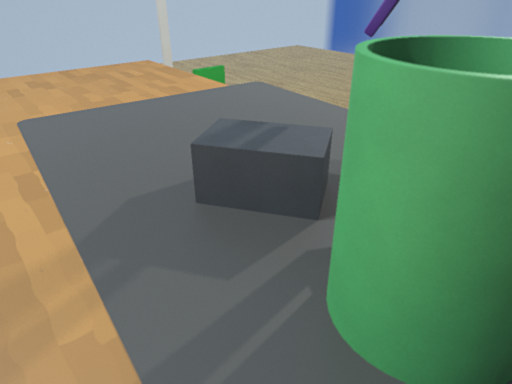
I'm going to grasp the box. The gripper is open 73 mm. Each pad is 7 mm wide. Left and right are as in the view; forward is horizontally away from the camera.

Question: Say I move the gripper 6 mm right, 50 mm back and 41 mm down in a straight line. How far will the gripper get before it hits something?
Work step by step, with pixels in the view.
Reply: Path of the gripper's tip: [372, 29] to [391, 98]
Height above the table: 88 mm to 47 mm
Nothing is in the way.
Answer: All the way
